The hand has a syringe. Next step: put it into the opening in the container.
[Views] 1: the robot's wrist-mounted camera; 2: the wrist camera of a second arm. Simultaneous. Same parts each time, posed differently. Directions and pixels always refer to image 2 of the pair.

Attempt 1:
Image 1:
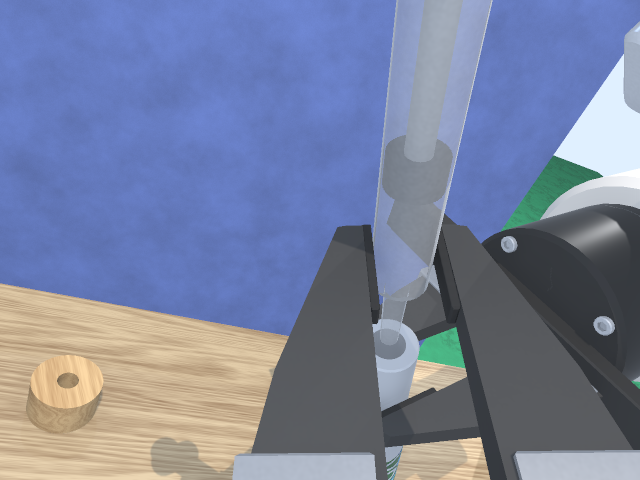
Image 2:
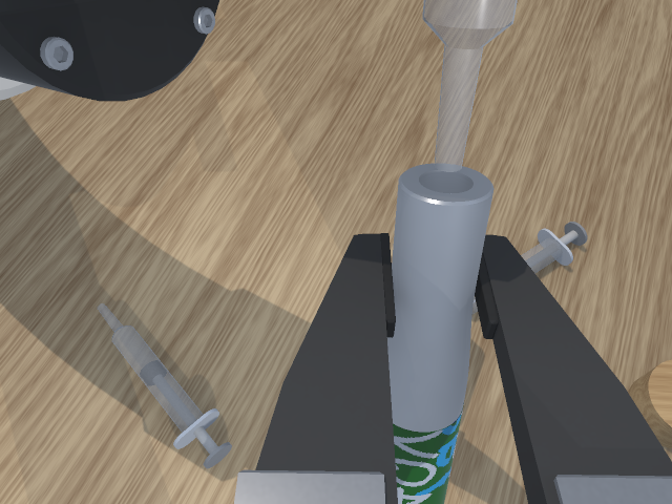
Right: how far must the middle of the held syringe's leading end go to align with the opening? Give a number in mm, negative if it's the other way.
0.0
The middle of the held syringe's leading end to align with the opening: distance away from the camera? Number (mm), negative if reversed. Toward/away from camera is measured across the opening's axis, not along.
0.0
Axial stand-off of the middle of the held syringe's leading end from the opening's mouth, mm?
2.4 mm

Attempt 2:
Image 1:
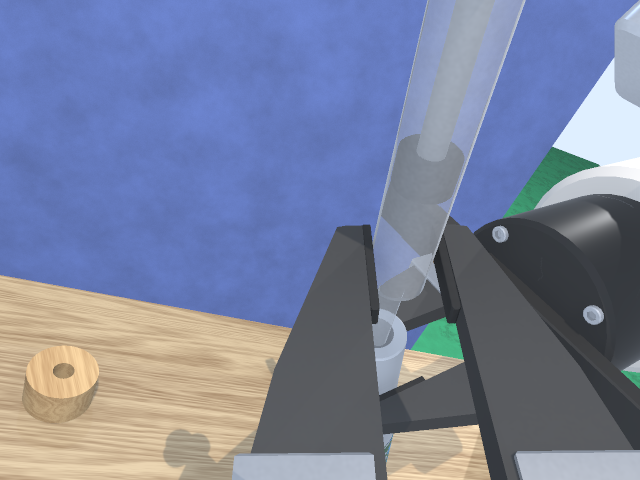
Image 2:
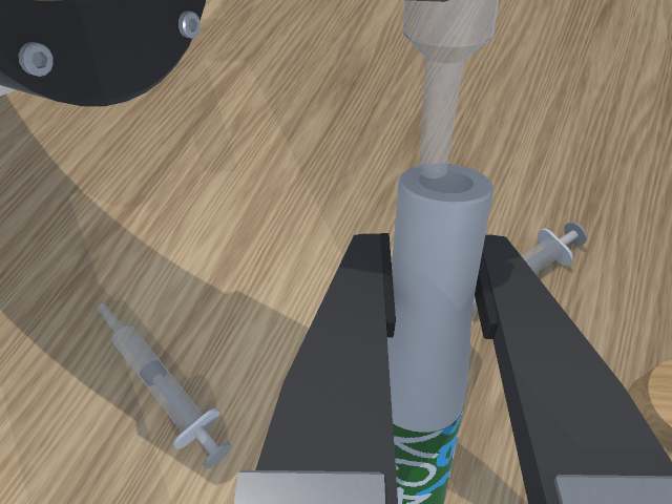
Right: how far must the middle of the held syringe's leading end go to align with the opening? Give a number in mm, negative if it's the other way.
2.1
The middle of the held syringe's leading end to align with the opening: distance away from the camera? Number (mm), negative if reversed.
-0.6
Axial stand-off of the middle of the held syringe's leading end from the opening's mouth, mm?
1.0 mm

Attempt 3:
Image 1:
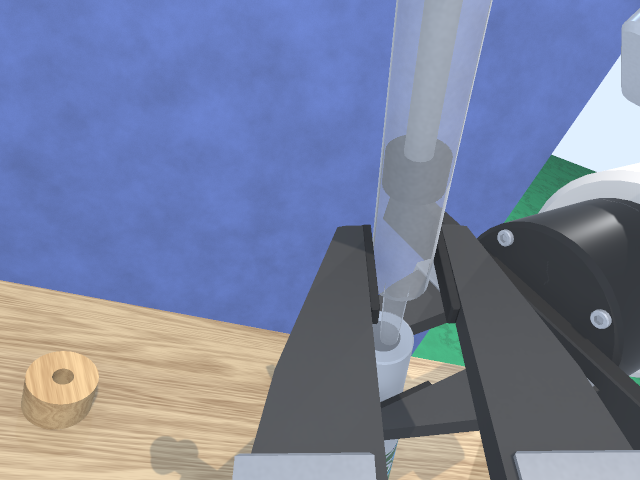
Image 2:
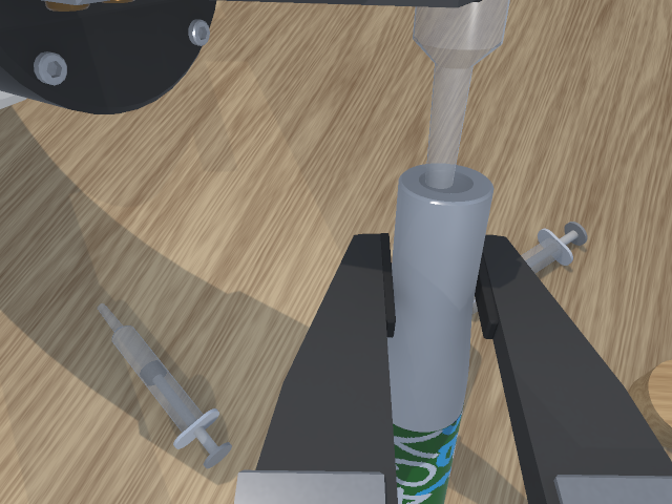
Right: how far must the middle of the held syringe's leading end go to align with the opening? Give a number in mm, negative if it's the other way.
1.0
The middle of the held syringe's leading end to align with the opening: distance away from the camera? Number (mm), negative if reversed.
1.2
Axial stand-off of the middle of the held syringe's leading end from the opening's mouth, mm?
0.2 mm
